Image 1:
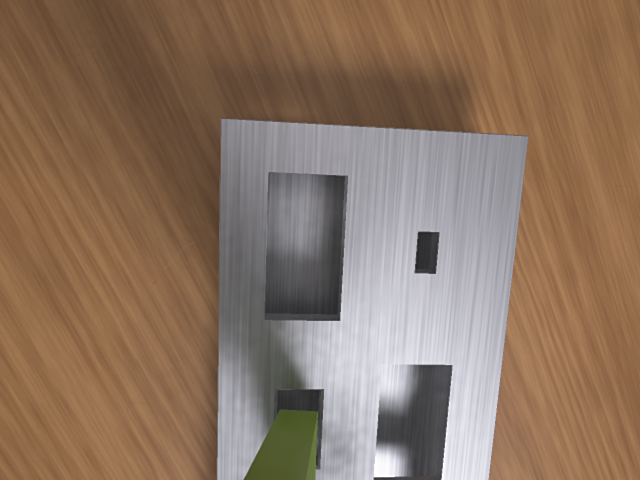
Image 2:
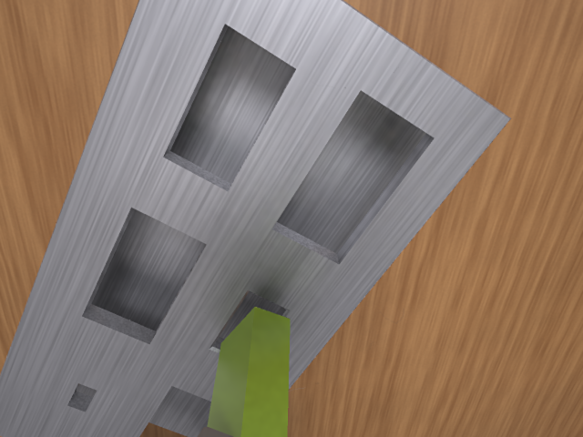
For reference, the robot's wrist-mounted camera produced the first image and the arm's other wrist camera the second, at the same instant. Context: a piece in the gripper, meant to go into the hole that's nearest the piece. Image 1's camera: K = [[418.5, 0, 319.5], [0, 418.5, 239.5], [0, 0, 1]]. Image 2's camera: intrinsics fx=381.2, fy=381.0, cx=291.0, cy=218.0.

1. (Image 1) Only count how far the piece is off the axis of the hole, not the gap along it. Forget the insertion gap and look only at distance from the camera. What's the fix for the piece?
Move it toward the camera.

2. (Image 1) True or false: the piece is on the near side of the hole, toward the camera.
False

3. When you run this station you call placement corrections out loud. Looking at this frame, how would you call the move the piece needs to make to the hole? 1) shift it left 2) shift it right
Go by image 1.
2

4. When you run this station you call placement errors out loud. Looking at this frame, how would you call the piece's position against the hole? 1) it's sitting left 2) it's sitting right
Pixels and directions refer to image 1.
1

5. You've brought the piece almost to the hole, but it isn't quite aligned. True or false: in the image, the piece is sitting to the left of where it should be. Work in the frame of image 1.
True

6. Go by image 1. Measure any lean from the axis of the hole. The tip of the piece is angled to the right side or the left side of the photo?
It is angled to the right side.

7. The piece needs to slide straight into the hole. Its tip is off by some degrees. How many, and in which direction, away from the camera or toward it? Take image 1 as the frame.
17 degrees, away from the camera.

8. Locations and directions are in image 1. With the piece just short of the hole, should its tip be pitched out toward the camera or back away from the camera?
Out toward the camera

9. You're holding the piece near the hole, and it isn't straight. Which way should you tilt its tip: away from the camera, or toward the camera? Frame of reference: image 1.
toward
